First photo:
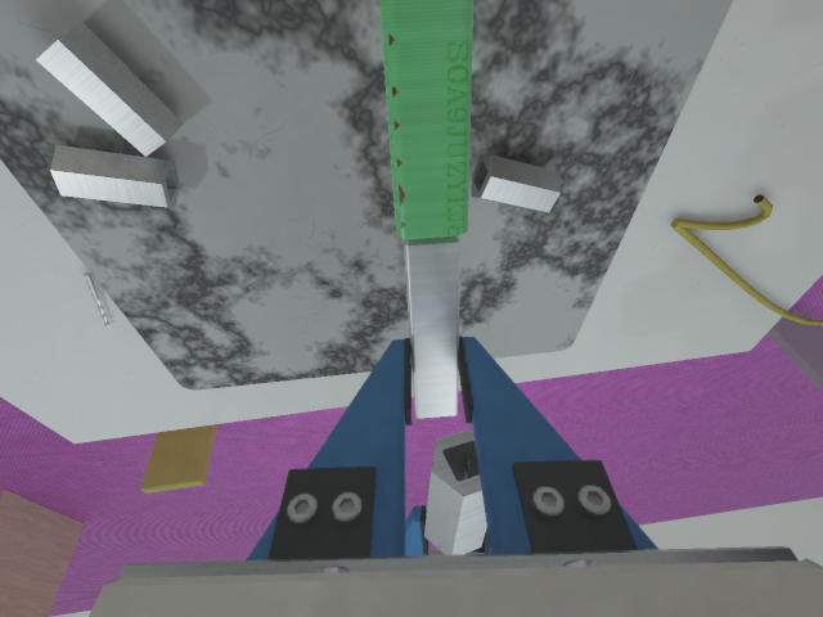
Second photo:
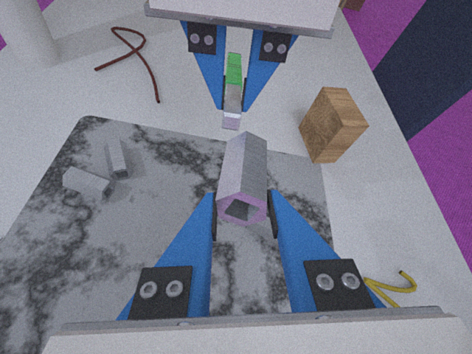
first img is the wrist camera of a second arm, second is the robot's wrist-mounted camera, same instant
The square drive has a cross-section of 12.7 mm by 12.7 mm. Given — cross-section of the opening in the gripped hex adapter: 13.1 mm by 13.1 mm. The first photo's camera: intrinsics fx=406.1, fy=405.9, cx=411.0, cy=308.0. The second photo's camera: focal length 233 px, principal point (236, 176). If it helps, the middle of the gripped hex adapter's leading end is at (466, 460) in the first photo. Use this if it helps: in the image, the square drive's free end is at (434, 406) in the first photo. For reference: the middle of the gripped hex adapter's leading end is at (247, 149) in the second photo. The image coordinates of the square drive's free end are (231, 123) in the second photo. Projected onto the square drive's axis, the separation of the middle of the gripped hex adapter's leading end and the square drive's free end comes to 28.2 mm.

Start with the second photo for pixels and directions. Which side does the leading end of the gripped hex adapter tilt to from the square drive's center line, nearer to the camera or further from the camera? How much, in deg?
4° nearer
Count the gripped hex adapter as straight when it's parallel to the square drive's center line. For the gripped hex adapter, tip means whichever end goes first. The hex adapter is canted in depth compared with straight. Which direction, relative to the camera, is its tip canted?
Toward the camera
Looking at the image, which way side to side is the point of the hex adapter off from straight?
Right
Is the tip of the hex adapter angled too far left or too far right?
Too far right
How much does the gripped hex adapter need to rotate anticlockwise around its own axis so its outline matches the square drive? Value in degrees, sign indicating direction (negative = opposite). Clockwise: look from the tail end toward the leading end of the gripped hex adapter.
+17
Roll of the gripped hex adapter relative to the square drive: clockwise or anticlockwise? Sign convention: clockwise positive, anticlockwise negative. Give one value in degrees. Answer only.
+17
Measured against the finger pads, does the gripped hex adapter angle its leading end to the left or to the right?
right
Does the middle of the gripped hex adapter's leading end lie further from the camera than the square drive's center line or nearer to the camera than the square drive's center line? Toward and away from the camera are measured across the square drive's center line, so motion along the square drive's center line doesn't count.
further
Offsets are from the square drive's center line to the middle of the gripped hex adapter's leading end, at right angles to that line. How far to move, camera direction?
2.7 mm toward the camera.
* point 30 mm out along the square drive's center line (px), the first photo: (436, 468)
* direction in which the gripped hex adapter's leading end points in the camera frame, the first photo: [0.03, -0.81, -0.59]
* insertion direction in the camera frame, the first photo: [-0.05, -0.85, -0.53]
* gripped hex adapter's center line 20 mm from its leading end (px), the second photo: (245, 171)
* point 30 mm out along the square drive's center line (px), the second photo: (230, 147)
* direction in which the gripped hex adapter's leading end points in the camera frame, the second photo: [0.09, -0.70, 0.71]
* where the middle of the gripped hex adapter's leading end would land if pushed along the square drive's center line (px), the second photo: (246, 126)
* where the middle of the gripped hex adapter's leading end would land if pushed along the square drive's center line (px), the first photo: (467, 401)
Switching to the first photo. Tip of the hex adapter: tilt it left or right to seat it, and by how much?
Left by 5°
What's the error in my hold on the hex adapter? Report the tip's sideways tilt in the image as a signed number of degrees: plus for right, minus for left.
5°
